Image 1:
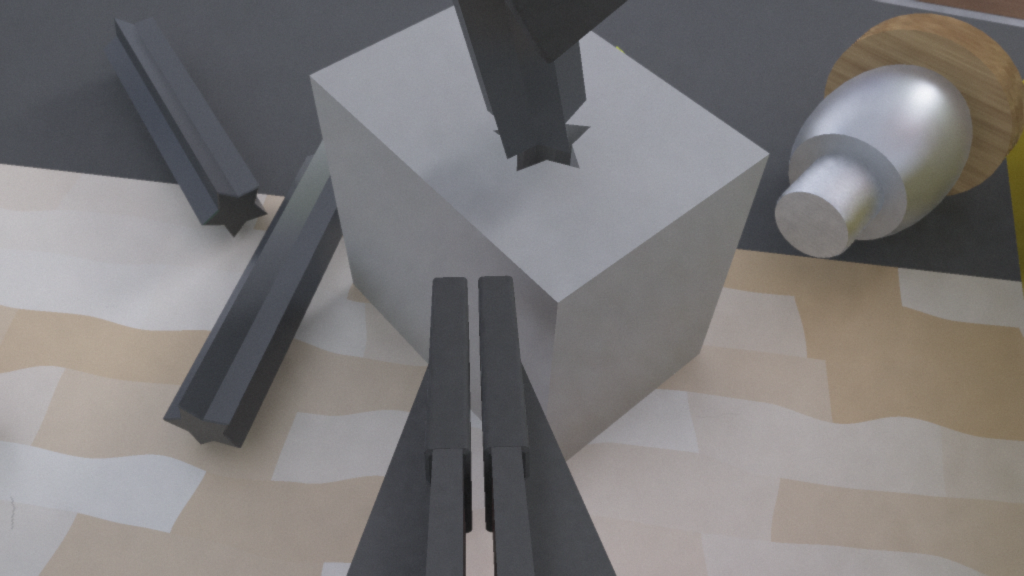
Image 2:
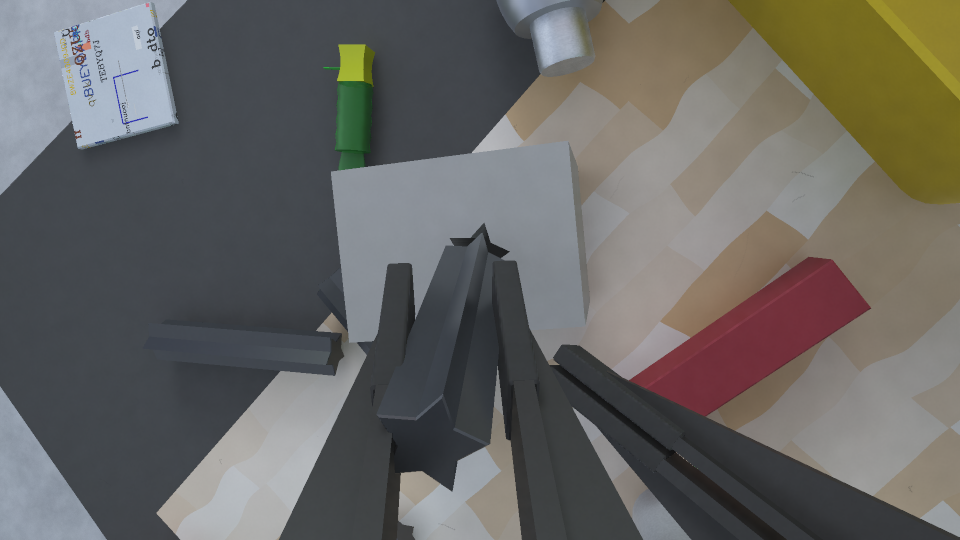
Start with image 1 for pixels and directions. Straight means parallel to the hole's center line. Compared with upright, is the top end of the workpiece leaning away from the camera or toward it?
toward
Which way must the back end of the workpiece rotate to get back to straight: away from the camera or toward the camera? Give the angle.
Away from the camera, 16°
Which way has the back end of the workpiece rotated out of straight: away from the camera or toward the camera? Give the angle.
Toward the camera, 16°
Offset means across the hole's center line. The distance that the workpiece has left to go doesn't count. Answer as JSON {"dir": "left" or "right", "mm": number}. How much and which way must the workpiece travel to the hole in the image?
{"dir": "right", "mm": 1}
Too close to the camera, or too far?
Too close.
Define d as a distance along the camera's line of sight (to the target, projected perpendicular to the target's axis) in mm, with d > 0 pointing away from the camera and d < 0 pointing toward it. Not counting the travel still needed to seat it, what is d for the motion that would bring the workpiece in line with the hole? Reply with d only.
1
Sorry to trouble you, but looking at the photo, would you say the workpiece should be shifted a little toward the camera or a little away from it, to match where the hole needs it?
away
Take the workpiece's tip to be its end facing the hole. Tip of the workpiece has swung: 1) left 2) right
2
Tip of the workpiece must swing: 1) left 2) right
1
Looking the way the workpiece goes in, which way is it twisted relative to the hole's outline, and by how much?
Clockwise, 4°
